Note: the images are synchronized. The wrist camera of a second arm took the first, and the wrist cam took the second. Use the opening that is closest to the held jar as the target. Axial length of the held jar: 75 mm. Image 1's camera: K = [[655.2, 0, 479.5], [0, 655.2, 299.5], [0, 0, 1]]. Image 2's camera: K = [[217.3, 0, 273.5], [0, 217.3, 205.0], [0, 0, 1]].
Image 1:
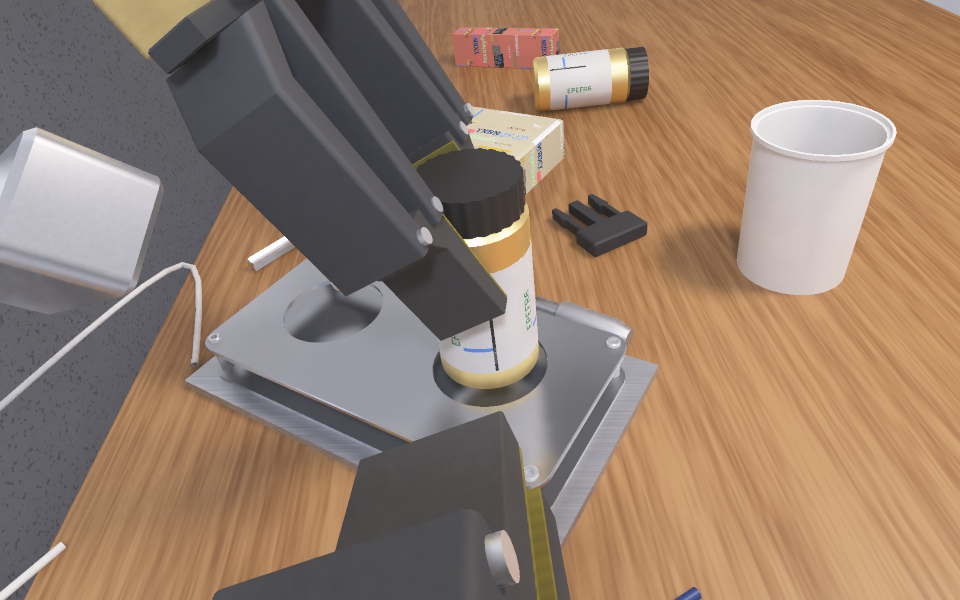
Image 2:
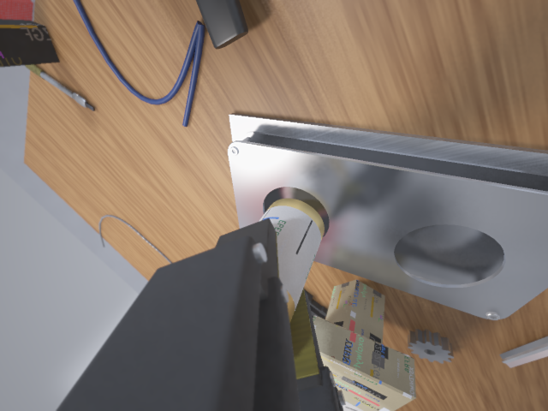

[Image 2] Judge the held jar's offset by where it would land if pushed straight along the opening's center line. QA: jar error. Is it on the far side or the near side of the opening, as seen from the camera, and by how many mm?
Far side, 2.1 mm

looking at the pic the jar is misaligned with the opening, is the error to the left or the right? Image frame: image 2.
to the right

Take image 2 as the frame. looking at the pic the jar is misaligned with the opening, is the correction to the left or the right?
to the left
